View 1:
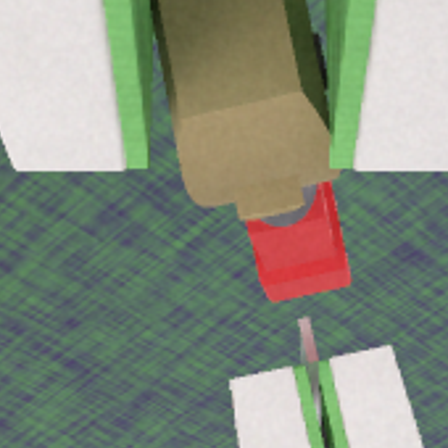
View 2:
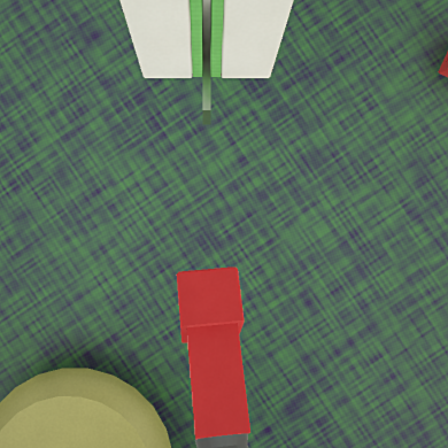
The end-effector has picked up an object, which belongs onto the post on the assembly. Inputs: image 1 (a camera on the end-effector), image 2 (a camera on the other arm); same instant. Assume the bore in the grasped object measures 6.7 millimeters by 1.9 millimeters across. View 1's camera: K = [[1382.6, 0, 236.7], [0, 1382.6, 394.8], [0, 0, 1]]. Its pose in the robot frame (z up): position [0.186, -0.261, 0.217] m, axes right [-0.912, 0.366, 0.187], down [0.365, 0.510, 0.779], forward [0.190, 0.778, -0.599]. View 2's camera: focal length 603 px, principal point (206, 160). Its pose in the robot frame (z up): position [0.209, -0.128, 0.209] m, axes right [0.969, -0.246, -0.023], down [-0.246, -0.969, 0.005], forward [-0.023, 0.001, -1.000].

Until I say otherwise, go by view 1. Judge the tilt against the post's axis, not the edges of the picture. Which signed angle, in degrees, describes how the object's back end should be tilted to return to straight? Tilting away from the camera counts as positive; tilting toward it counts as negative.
+7°
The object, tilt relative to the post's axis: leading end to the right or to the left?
Right
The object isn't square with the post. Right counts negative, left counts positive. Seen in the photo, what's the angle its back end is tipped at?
4°
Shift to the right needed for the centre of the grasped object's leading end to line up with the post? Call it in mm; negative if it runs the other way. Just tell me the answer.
0.5
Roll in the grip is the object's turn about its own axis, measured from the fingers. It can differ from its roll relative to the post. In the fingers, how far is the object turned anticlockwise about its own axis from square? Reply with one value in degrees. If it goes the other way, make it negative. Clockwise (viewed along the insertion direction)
11
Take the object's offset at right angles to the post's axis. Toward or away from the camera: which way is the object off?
Away from the camera
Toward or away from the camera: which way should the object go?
Toward the camera
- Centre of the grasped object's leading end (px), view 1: (298, 234)
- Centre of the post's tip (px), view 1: (308, 339)
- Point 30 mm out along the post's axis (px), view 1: (304, 254)
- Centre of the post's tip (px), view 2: (206, 117)
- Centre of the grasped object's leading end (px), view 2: (206, 281)
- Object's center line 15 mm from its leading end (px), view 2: (215, 377)
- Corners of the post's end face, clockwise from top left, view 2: (202, 110), (211, 110), (210, 124), (202, 124)
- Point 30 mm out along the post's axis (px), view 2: (206, 292)
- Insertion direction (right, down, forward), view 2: [0.00, -0.94, 0.34]
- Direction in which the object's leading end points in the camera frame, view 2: [-0.10, -0.89, 0.44]
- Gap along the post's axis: 27.7 mm
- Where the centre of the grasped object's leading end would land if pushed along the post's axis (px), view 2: (206, 125)
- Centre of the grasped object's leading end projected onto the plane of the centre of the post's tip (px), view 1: (303, 315)
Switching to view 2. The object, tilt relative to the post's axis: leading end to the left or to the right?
Left
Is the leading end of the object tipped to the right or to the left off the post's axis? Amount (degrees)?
6 degrees left
